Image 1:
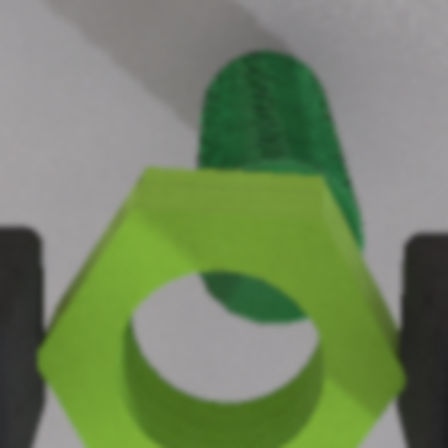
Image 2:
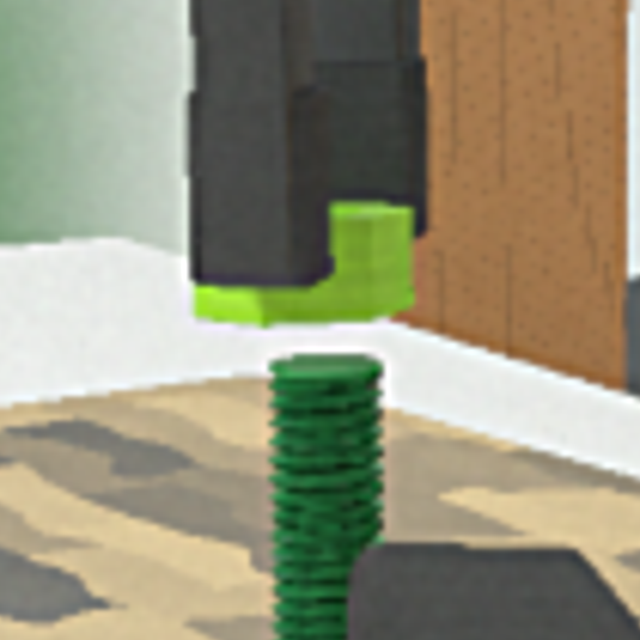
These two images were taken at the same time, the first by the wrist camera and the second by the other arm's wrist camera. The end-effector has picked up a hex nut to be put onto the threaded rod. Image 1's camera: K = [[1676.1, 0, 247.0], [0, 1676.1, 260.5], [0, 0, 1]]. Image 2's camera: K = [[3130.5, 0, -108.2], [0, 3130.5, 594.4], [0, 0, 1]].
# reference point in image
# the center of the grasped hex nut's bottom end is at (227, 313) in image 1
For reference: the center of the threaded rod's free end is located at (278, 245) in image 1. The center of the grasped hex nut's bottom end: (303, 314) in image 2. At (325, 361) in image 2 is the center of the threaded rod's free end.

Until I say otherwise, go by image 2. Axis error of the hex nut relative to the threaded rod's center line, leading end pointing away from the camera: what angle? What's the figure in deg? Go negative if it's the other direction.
-2

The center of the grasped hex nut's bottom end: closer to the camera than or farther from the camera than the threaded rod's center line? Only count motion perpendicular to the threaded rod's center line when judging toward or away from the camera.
farther

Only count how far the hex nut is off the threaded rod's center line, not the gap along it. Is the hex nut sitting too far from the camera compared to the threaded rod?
Yes
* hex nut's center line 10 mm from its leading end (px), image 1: (220, 369)
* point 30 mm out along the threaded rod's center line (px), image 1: (295, 410)
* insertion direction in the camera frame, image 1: [-0.01, -0.28, 0.96]
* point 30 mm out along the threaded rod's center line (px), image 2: (321, 57)
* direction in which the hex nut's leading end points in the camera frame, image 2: [0.05, 0.98, 0.20]
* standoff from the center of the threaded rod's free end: 4 mm
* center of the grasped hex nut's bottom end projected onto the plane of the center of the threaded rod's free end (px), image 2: (303, 354)
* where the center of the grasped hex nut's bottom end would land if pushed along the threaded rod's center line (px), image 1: (227, 294)
